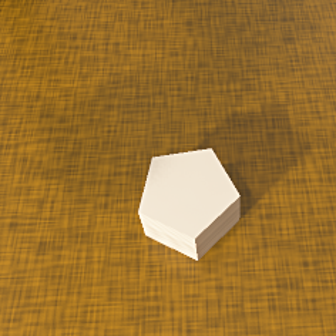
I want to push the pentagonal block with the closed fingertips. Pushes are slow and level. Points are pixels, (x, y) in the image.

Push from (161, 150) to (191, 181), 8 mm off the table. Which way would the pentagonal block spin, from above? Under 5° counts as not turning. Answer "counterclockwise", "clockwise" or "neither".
clockwise
